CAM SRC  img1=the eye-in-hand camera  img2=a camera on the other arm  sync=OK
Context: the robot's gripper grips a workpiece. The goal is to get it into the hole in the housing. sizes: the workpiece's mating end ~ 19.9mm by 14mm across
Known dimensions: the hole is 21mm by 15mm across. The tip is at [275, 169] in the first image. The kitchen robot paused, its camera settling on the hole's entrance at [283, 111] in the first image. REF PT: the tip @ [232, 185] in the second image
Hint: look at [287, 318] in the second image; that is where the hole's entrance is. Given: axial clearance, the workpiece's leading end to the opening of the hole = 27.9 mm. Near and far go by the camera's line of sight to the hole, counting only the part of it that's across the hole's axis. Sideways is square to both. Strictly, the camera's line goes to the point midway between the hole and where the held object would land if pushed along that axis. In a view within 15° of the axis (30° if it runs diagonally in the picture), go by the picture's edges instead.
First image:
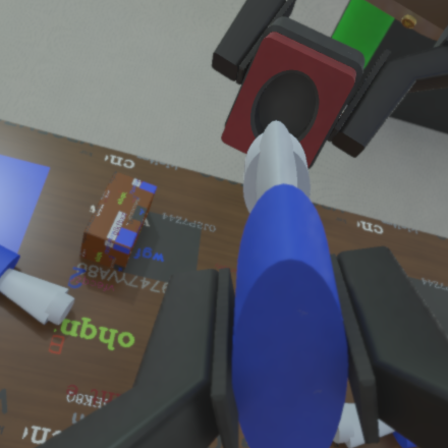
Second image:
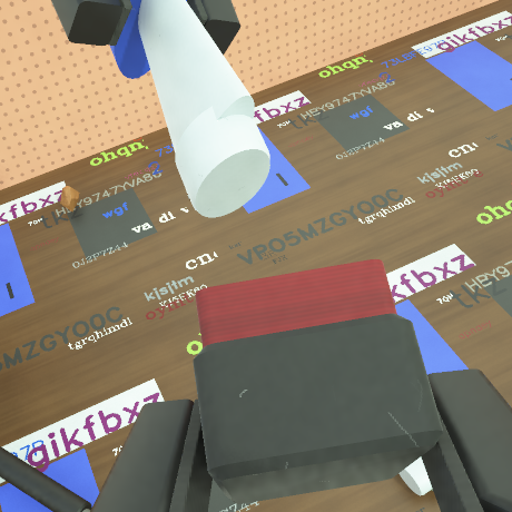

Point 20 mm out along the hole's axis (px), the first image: [269, 137]
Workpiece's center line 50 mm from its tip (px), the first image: [284, 313]
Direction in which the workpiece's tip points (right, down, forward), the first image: [0.09, -0.51, 0.85]
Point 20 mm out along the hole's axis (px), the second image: [265, 209]
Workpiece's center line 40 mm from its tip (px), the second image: [160, 22]
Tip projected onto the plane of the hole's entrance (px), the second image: [258, 330]
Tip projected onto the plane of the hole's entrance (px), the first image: [294, 129]
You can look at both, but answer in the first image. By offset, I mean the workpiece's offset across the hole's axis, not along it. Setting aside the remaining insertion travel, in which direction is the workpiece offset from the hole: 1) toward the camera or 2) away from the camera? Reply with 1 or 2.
2
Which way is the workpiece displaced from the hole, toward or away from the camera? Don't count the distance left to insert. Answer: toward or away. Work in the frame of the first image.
away
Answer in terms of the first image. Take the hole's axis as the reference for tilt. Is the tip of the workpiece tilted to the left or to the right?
The tip is tilted to the left.
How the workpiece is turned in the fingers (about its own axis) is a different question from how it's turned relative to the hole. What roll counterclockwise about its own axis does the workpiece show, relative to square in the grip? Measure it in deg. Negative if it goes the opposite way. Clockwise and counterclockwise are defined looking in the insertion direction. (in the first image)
-6.8
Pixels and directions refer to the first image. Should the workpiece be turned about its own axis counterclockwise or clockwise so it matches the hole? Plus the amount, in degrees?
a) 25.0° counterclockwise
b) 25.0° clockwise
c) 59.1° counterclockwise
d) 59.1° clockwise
b
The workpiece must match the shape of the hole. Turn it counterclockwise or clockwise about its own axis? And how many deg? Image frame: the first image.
Clockwise, 25.0°
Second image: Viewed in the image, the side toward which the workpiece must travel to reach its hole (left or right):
Right
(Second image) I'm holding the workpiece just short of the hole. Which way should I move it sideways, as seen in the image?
Right.
